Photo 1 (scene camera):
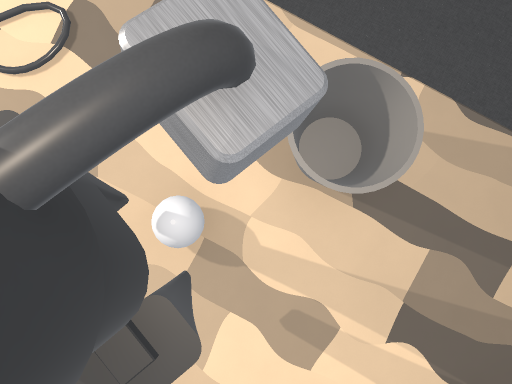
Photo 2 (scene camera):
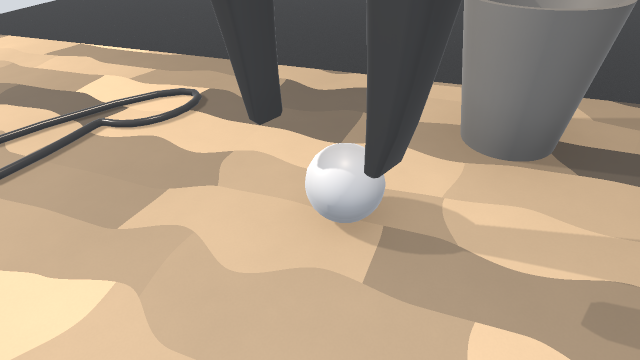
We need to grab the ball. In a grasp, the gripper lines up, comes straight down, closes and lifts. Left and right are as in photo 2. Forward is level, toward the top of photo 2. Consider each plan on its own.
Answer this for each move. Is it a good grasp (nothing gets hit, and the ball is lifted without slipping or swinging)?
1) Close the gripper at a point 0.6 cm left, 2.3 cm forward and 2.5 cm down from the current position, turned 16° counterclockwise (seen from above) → No
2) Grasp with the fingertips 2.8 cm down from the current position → No
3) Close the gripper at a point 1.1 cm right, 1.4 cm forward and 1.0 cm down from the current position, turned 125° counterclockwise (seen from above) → No
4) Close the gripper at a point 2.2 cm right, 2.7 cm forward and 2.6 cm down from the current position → No
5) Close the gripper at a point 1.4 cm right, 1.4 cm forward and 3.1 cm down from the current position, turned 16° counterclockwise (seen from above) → Yes
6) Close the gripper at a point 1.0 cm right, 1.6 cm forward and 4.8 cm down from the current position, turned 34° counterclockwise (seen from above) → Yes
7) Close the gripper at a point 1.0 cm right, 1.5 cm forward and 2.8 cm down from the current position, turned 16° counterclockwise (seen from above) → Yes
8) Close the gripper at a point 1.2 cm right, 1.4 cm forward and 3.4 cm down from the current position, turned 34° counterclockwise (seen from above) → Yes
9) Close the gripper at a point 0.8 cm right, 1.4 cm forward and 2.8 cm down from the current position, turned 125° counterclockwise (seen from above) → Yes
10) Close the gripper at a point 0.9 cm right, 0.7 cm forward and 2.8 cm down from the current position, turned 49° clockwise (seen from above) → Yes
